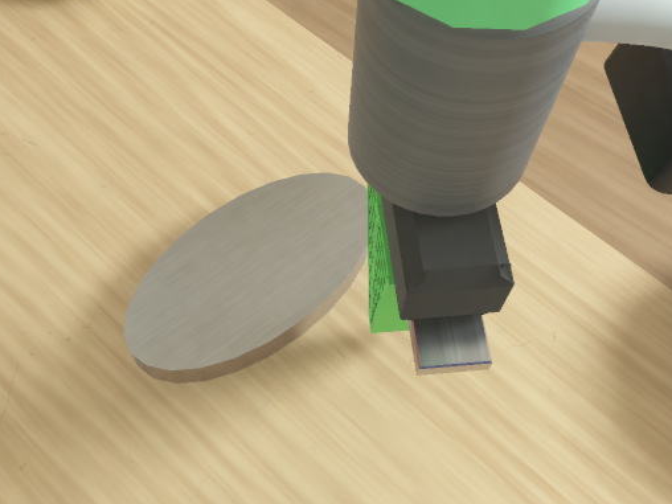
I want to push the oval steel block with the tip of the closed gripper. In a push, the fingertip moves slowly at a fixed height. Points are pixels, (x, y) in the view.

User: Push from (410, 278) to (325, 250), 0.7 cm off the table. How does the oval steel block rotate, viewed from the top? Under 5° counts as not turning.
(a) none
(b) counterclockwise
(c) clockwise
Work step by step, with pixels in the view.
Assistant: In the view, it goes mostly left.
The center of mass is at (255, 273).
The push's line passes above the center of mass.
Pushing left, above the center of mass, turns it counterclockwise.
Answer: b
